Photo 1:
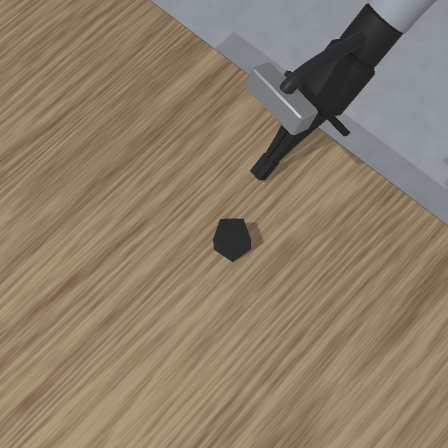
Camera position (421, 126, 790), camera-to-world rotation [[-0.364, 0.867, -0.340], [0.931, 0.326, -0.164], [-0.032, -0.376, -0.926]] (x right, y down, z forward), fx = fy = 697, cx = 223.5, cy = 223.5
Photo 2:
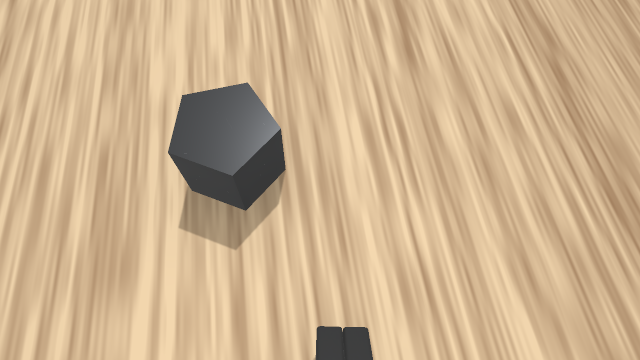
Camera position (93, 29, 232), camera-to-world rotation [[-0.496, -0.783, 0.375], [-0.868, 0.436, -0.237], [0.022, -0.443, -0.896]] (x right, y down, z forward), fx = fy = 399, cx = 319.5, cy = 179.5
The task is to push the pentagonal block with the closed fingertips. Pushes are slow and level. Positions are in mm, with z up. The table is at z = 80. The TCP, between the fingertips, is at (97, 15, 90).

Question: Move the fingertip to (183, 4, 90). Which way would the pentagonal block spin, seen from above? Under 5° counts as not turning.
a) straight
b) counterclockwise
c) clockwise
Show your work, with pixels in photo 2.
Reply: The push goes from (341, 344) to (257, 136).
In photo 2, it goes mostly up.
The center of mass is at (230, 147). Projected to the push's height, it's at (232, 154).
The push's line passes right of the center of mass.
Pushing up, right of the center of mass, turns it counterclockwise.
Answer: b

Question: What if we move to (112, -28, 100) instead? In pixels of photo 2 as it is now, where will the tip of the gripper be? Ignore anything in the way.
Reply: (428, 233)
